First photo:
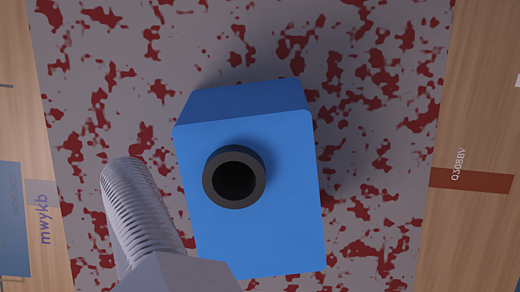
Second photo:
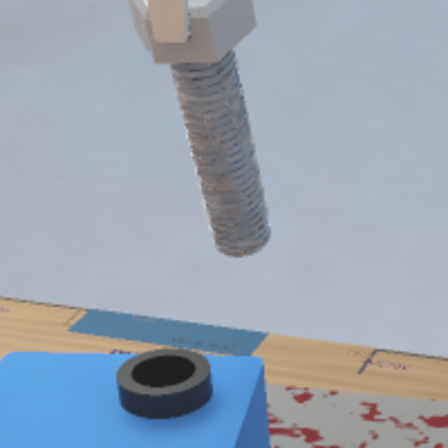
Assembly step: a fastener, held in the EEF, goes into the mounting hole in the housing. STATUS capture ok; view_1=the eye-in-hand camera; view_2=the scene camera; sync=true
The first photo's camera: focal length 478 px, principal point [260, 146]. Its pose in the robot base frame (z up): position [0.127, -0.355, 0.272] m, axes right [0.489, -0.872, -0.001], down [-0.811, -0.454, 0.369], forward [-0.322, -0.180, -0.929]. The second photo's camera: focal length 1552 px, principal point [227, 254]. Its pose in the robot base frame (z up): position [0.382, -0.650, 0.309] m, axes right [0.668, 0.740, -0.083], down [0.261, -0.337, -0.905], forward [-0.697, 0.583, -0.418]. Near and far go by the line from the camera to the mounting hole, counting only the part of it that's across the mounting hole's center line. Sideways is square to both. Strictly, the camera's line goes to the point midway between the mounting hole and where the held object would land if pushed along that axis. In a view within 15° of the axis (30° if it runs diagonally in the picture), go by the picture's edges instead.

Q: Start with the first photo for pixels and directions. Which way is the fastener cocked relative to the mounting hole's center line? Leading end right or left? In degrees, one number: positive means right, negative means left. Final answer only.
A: -19
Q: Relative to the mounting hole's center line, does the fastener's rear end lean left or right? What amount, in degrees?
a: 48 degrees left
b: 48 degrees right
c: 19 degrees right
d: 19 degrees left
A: c
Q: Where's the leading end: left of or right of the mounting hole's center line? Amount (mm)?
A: 44.0 mm left
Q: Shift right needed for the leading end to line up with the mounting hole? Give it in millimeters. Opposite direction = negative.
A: 44.0
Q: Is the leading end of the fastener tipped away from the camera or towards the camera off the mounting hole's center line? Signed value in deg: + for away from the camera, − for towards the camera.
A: 10
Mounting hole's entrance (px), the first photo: [233, 181]
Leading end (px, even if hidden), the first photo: [125, 178]
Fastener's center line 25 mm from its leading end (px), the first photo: [133, 204]
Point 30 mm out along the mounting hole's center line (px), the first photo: [230, 213]
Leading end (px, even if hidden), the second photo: [242, 237]
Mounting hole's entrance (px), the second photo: [163, 370]
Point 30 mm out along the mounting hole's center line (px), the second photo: [153, 285]
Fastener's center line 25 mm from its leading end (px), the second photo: [229, 182]
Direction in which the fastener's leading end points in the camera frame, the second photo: [0.16, 0.68, 0.71]
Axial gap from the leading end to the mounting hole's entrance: 28.8 mm
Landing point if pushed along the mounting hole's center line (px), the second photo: [248, 315]
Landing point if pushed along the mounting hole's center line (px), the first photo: [142, 151]
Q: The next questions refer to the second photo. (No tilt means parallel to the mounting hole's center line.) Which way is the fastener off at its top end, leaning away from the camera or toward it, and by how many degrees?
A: Toward the camera, 21°
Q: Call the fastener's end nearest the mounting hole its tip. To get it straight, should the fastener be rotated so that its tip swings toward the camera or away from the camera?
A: Toward the camera
